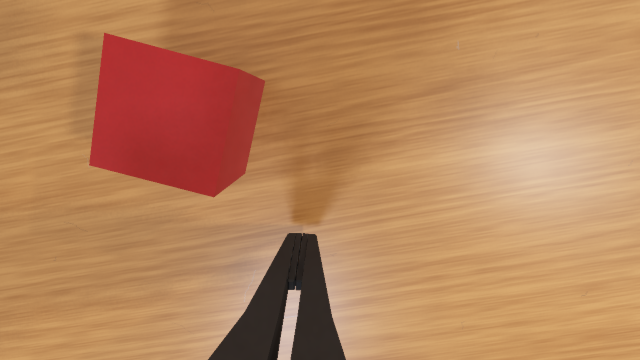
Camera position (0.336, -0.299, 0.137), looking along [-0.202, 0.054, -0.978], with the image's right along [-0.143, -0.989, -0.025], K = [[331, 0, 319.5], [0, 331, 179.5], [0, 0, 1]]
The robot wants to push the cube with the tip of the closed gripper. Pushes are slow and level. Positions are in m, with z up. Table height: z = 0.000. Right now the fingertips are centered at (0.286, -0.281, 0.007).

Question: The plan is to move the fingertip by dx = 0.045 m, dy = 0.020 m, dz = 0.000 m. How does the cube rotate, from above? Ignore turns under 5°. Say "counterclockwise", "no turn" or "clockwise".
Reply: no turn

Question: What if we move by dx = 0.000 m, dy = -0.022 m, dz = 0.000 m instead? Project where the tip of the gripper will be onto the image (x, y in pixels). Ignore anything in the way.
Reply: (354, 230)
